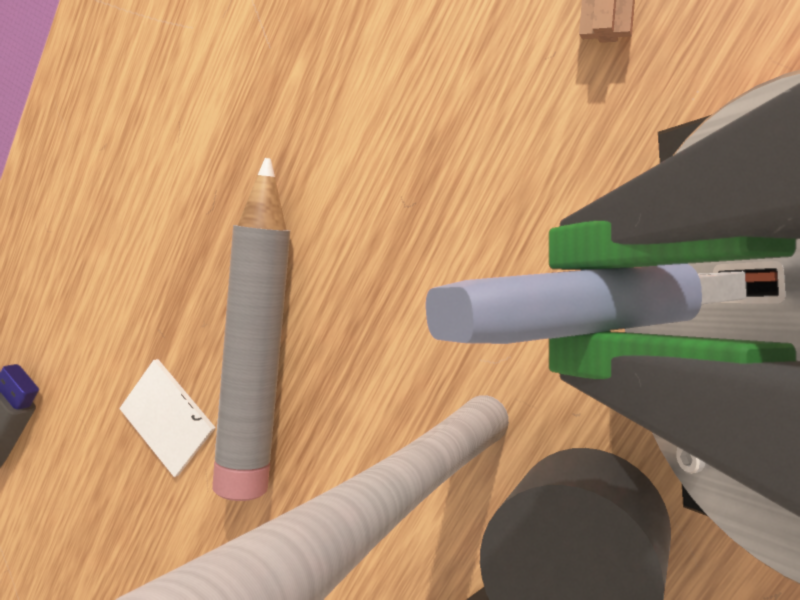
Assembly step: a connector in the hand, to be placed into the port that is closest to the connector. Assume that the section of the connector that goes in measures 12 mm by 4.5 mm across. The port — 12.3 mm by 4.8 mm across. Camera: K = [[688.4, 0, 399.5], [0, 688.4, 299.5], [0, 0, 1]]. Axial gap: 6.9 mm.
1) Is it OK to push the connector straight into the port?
Yes. It's lined up and straight, so push it straight in.
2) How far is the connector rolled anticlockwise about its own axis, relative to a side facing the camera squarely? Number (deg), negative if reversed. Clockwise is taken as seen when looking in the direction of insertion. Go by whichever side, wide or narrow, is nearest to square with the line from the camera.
-4
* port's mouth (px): (747, 283)
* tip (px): (716, 286)
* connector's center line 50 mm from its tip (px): (451, 314)
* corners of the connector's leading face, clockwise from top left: (689, 274), (745, 271), (747, 299), (690, 299)
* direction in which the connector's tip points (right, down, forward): [0.92, -0.09, 0.37]
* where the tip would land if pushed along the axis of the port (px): (747, 283)
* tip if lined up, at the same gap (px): (717, 286)
